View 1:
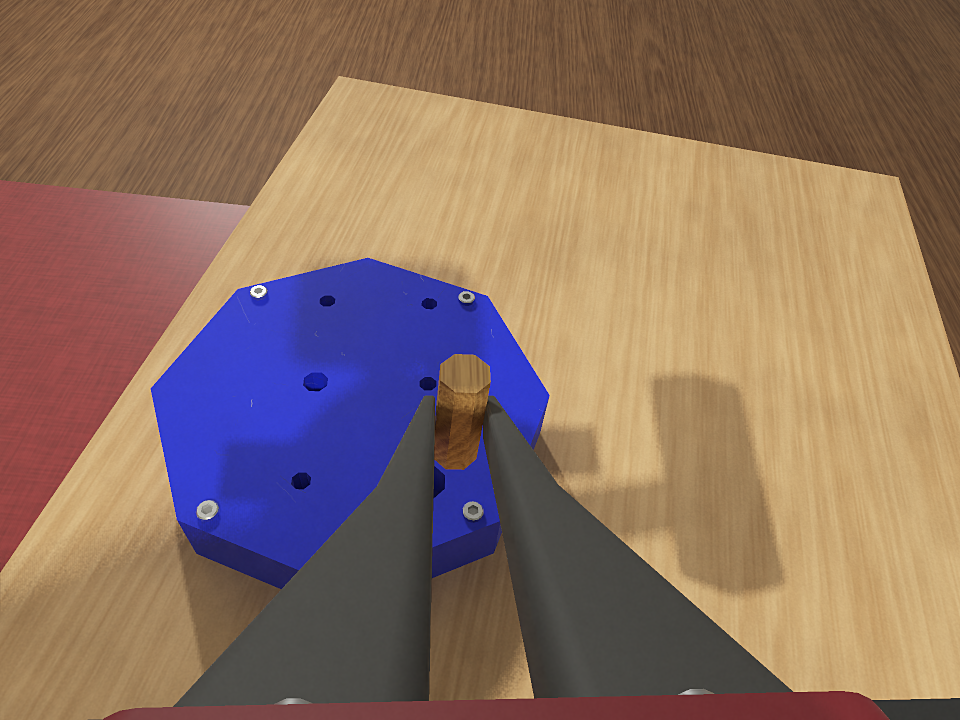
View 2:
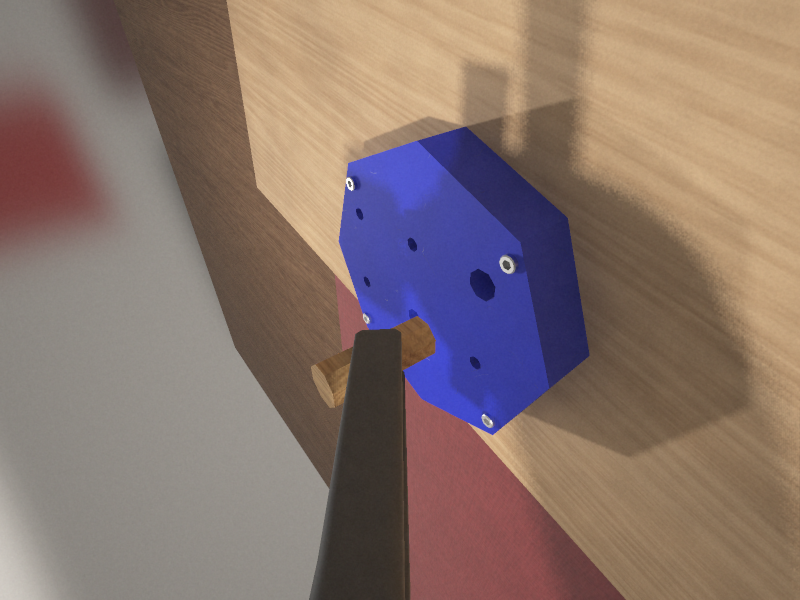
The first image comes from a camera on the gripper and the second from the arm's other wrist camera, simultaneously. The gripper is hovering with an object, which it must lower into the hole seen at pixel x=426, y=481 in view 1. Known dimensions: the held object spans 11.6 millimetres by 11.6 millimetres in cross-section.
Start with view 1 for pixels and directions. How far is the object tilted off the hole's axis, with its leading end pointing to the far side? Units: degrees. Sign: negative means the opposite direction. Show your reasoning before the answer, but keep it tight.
Leading end at x=454, y=450
30 mm back along its center line: x=464, y=378
If it were straight, that would be at x=460, y=382
The difference has a component of 3.5 px to the far side
At about 3.4 px/mm, that's 3.5 / 3.4 = 1.0 mm
Its back end leans asin(1.0 / 30) = 2° that way, so its leading end points to the near side
=> -2
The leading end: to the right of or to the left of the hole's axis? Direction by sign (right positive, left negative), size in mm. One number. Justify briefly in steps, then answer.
Leading end at x=454, y=450, hole at x=426, y=481
Gap along the axis ≈ 38.6 mm
Pushed straight in, it lands at x=448, y=517
Its miss has a component of 24.3 px right
Scale that way ≈ 3.19 px/mm
Offset = 24.3 / 3.19 = 7.6 mm
=> 7.6
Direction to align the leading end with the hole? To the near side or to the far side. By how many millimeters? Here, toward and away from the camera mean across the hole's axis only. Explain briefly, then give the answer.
View 1: leading end at x=454, y=450, hole at x=426, y=481
View 2: leading end at x=422, y=335, hole at x=482, y=285
Let g be the gap along the axis, d the offset away from view 1's camera, and s the offset to the right in view 1
s ≈ 7.6 mm
In view 1 it looks 8.2 mm out along the axis: 0.49 g + 0.87 d - 0.03 s = 8.2
In view 2 it looks 21.6 mm out along the axis: 0.78 g + 0.4 d - 0.48 s = 21.6
Solving: g = 38.5 mm, d = -12.0 mm
=> Far side, 12.0 mm
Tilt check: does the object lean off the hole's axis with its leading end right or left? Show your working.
Leading end at x=454, y=450
30 mm back along its center line: x=464, y=378
If it were straight, that would be at x=460, y=382
The difference has a component of 4.3 px right
At about 4.3 px/mm, that's 4.3 / 4.3 = 1.0 mm
Its back end leans asin(1.0 / 30) = 2° that way, so its leading end points left
=> Left
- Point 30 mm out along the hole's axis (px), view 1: x=427, y=429
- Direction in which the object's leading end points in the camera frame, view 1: [-0.11, 0.66, 0.75]
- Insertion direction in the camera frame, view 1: [-0.07, 0.63, 0.77]
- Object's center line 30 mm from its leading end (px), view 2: x=329, y=382
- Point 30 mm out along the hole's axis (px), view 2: x=417, y=320
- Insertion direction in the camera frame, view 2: [0.78, -0.40, 0.47]
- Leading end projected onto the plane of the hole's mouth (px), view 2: x=511, y=284
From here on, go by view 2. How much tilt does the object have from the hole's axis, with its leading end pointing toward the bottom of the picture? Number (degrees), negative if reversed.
3
